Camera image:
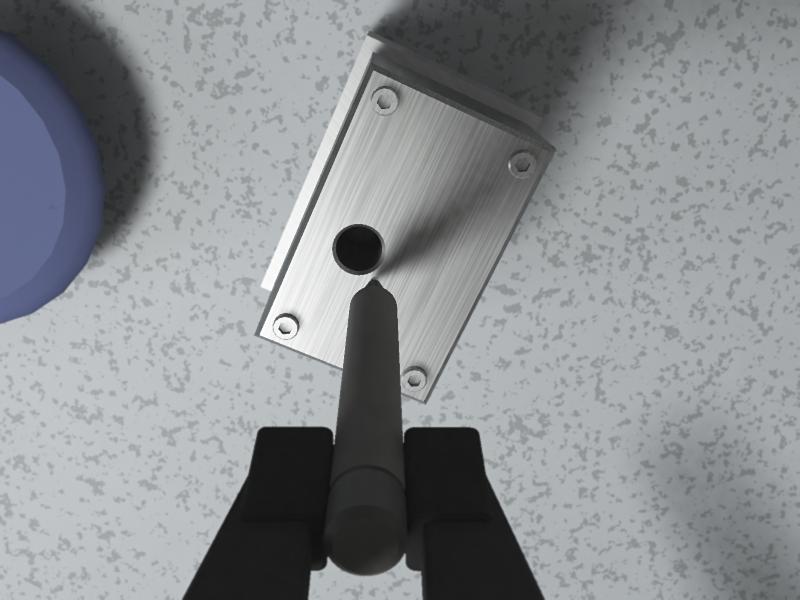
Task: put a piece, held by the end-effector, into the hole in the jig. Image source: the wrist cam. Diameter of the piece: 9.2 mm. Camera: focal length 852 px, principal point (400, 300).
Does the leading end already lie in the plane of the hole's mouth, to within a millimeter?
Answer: yes
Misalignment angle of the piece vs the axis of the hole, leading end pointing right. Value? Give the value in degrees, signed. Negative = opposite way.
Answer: 0
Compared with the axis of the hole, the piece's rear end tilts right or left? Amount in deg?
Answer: 0°
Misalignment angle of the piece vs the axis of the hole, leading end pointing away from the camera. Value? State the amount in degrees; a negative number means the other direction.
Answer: 0
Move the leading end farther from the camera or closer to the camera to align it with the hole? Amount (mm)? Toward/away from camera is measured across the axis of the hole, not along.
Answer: closer, 6.0 mm
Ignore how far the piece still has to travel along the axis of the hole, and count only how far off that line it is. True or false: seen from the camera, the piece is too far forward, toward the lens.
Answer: False
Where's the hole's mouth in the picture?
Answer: (358, 249)
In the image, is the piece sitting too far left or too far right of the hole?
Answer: Right
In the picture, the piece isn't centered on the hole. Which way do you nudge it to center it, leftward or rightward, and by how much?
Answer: Leftward, 3.7 mm
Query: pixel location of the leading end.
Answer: (374, 278)
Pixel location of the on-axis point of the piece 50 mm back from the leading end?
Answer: (371, 376)
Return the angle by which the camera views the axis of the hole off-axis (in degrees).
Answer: 16°
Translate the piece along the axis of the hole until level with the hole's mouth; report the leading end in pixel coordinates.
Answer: (374, 278)
